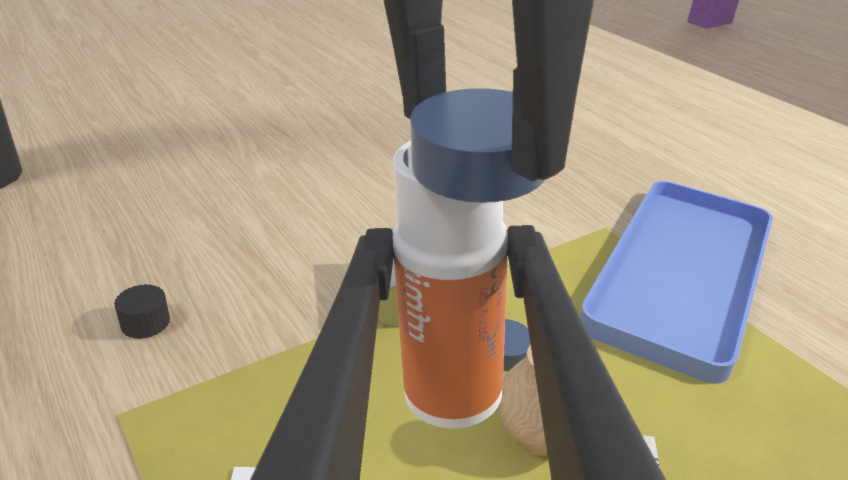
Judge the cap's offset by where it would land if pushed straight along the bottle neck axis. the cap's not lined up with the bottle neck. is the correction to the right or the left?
to the left
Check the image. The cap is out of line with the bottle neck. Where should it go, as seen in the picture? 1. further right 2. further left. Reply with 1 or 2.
2
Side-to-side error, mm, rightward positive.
7.3 mm
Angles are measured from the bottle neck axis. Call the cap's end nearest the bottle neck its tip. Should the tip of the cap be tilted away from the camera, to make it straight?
No
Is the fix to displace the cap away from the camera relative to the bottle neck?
Yes
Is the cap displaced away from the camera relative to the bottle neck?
No
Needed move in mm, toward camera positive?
-6.8 mm
